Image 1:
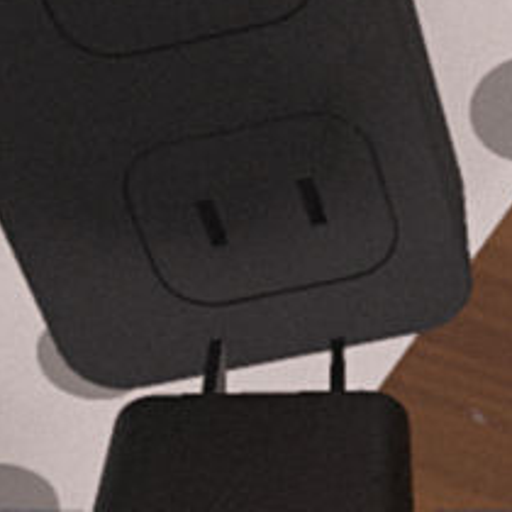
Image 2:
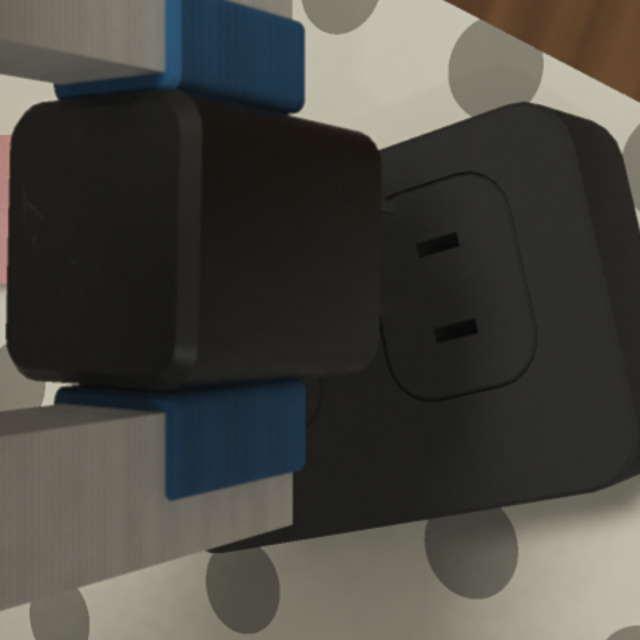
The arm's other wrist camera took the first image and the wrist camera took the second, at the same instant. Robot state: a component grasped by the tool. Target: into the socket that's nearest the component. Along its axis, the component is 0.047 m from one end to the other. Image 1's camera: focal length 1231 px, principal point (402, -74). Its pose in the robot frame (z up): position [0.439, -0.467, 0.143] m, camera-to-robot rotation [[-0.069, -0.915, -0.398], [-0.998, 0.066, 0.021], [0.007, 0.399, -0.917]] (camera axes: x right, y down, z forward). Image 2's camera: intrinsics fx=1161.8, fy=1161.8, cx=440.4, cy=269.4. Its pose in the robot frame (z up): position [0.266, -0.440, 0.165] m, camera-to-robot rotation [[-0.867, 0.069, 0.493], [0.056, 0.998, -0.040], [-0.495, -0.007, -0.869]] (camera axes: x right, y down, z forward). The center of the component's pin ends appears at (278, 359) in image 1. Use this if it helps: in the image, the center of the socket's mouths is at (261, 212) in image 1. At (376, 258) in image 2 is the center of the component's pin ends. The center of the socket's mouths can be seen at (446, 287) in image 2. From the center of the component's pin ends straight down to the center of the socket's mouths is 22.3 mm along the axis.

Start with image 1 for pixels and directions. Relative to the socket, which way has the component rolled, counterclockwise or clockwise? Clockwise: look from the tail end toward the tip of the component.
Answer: clockwise
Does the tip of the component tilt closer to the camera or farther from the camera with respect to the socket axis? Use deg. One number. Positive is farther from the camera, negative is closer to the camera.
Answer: 1
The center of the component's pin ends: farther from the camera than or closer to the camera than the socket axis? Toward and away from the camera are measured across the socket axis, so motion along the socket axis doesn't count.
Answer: farther
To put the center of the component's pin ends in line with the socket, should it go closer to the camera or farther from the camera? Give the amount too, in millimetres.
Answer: closer, 1.8 mm
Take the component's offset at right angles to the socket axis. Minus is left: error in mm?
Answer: 4.2 mm
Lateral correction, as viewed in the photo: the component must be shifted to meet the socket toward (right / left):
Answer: Left
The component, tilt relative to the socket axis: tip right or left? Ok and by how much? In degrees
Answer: left, 1 deg
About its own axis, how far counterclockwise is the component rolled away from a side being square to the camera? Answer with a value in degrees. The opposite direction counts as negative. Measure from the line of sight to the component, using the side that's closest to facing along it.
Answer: 6
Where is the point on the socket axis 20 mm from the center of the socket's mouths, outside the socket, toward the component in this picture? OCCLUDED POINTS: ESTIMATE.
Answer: (243, 327)
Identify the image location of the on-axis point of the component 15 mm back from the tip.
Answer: (268, 471)
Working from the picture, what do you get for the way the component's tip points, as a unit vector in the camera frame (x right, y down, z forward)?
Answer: [-0.03, -0.38, 0.92]
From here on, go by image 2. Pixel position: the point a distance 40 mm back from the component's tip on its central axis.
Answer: (146, 243)
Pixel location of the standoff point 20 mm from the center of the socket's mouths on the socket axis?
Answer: (370, 288)
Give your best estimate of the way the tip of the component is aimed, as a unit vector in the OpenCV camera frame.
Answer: [0.51, 0.03, 0.86]
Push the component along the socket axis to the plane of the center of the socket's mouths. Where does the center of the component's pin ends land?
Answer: (461, 260)
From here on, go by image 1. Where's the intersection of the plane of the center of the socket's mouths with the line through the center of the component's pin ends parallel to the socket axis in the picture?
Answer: (294, 228)
